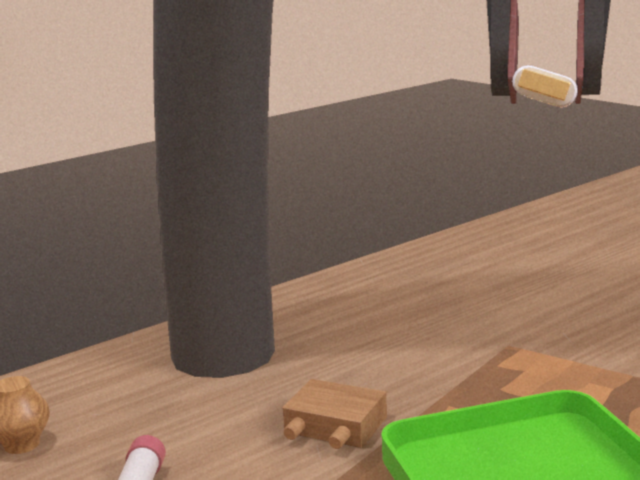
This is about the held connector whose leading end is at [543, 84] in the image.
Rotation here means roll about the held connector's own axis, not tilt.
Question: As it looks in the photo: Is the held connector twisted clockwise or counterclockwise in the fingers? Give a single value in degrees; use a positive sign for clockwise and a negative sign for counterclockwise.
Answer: 18

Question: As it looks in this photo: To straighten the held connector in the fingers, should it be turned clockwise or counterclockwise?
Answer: counterclockwise

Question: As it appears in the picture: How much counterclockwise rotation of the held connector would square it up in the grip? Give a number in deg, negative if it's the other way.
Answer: 18

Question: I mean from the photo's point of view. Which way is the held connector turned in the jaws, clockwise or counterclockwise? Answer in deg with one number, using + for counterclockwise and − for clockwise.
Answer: -18

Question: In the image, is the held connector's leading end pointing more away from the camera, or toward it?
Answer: toward
